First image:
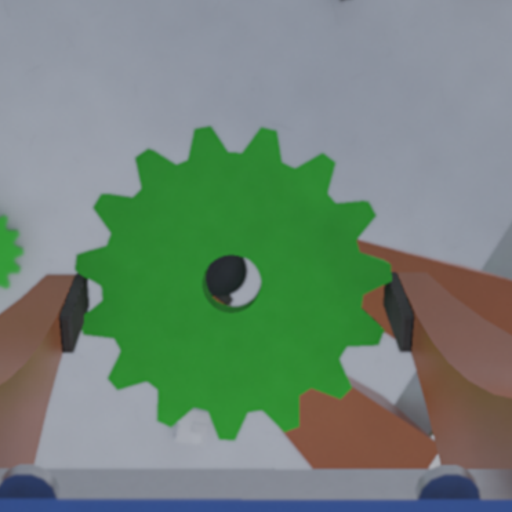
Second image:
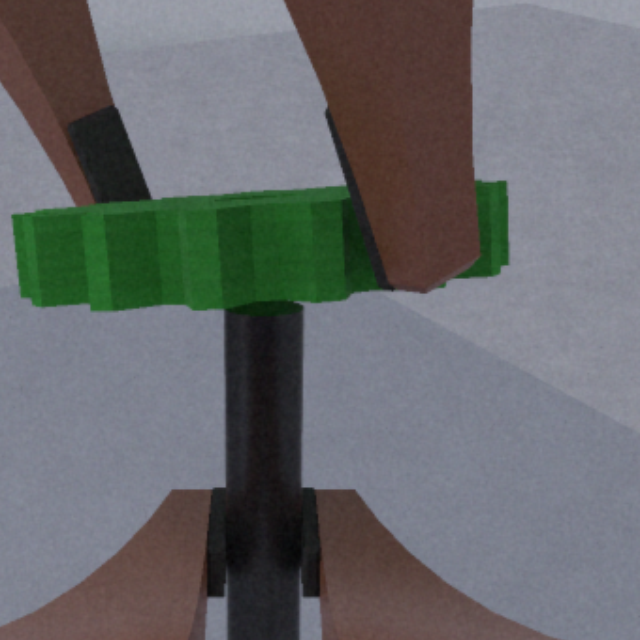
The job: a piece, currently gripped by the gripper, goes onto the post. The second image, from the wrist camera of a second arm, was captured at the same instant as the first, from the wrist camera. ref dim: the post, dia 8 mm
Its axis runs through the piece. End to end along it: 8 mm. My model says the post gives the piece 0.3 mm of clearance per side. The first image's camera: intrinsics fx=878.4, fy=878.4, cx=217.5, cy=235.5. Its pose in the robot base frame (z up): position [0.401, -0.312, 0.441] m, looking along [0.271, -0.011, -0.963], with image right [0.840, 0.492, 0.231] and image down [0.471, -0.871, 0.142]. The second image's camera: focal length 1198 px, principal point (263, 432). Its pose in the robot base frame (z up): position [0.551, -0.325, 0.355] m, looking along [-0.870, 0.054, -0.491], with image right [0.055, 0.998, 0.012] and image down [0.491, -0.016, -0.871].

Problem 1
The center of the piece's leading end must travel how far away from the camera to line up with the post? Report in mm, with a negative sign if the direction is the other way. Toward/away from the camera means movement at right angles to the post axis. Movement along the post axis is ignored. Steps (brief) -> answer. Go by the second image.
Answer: Leading end at (264, 278), post at (263, 307)
Gap along the axis ≈ 3.2 mm
Pushed straight on, it lands at (264, 310)
Its miss has a component of 3.7 px towards the camera
Scale that way ≈ 2.24 px/mm
Offset = 3.7 / 2.24 = 1.7 mm
So: 1.7

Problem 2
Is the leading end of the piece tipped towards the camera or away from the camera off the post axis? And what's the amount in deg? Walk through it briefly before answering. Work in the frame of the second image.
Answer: If it were straight, the piece would be seen about 79° from end-on
It's seen about 85° from end-on
Its back end leans 85 - 79 = 6° away from the camera, so its leading end points towards the camera
So: 6° towards

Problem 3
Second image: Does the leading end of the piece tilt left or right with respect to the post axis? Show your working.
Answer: Leading end at (264, 278)
10 mm back along its center line: (257, 173)
If it were straight, that would be at (264, 173)
The difference has a component of 7.1 px left
At about 10.55 px/mm, that's 7.1 / 10.55 = 0.7 mm
Its back end leans asin(0.7 / 10) = 4° that way, so its leading end points right
So: right
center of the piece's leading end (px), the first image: (233, 278)
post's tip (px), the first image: (222, 271)
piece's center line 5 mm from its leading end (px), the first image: (232, 281)
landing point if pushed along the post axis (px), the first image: (231, 276)

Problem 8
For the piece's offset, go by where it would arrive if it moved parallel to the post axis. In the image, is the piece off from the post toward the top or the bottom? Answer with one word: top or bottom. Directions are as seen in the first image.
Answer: bottom

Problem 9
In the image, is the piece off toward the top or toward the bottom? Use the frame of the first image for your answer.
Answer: Bottom

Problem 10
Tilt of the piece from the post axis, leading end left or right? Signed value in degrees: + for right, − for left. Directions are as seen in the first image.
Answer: 7

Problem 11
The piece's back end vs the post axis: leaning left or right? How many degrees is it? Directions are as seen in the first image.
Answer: 7° left

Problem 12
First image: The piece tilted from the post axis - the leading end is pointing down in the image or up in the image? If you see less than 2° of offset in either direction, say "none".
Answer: none

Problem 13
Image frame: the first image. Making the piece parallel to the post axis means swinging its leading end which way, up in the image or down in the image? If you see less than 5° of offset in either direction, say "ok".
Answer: ok
